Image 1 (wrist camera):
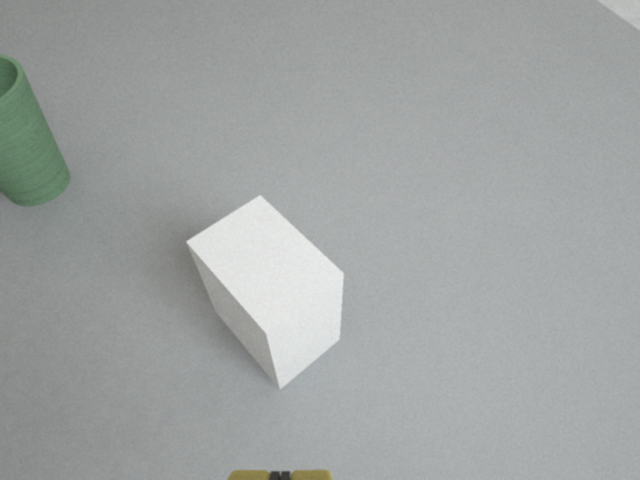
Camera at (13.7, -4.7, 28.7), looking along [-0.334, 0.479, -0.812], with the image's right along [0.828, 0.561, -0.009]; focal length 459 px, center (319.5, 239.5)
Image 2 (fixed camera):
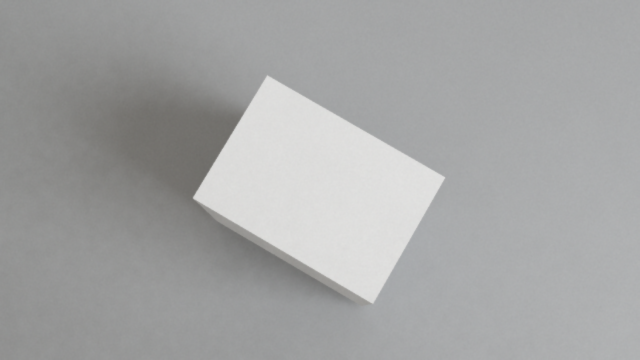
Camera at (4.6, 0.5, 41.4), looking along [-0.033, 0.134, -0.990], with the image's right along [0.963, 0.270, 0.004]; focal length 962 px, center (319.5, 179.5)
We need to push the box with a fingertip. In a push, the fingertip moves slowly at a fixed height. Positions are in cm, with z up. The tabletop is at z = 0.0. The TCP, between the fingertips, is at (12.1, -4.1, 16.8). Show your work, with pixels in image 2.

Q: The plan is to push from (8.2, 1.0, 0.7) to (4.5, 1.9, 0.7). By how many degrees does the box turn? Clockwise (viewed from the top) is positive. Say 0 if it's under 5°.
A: Center of mass: (318, 201)
Path: (402, 326) to (323, 280)
Looking along the push, its line passes 2.4 cm left of the center of mass.
Pushing on the left turns it clockwise.
Answer: 21
